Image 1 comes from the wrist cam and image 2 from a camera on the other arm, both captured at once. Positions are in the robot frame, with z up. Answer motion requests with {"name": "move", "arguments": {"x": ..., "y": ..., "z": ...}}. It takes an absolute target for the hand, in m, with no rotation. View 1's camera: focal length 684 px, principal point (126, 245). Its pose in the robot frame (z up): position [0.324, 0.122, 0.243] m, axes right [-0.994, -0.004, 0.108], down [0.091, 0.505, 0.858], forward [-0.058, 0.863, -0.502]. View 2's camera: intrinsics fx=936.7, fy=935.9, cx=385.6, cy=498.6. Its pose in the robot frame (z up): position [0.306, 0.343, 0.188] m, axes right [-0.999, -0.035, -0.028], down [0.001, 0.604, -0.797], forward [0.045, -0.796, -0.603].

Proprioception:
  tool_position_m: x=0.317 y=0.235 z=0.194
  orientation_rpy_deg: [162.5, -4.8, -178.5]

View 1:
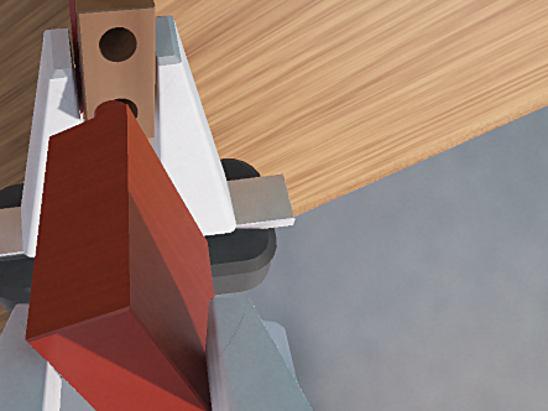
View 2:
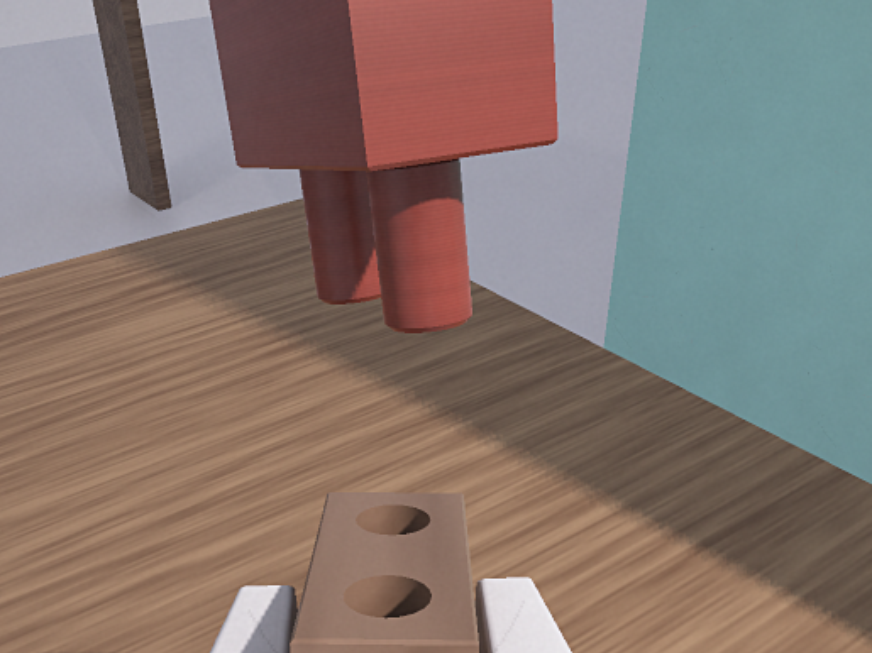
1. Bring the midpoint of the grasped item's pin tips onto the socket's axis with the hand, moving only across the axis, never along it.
{"name": "move", "arguments": {"x": 0.317, "y": 0.235, "z": 0.194}}
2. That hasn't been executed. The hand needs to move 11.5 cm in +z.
{"name": "move", "arguments": {"x": 0.317, "y": 0.235, "z": 0.309}}
